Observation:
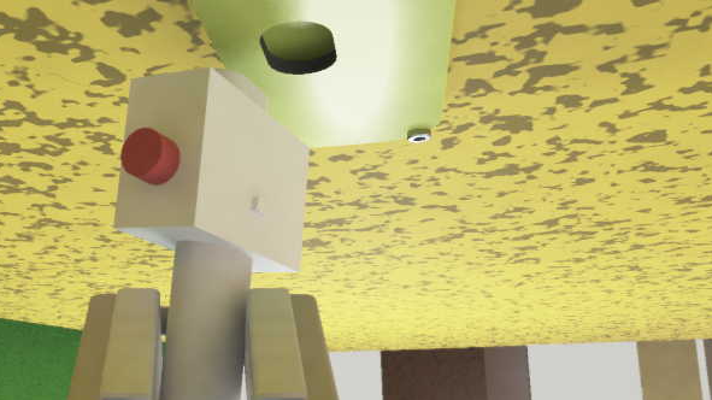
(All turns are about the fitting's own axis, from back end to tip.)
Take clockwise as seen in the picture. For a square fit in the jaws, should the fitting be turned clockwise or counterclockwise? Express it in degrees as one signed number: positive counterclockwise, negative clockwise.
-30
